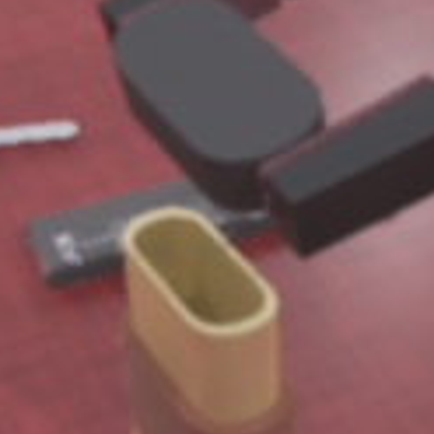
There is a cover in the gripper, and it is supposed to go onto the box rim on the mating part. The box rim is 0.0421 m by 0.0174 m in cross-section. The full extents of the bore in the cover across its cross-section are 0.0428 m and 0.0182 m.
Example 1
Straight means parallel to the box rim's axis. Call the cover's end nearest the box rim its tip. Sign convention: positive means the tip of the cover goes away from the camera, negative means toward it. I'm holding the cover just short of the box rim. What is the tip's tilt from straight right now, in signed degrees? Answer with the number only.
8

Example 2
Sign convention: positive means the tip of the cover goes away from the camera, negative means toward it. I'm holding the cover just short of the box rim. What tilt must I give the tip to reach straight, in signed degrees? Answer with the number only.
-8

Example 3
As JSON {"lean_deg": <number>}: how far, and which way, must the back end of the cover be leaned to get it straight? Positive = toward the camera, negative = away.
{"lean_deg": -8}

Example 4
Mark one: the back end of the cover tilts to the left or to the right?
left

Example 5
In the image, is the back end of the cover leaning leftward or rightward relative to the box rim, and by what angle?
Leftward, 9°

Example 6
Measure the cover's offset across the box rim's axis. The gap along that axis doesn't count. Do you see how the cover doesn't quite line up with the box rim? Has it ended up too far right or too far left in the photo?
It's ended up too far right.

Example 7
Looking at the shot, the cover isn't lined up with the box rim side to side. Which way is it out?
Right

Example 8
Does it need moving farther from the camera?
Yes.

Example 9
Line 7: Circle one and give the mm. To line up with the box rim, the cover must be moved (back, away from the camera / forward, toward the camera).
Back, away from the camera, 6 mm
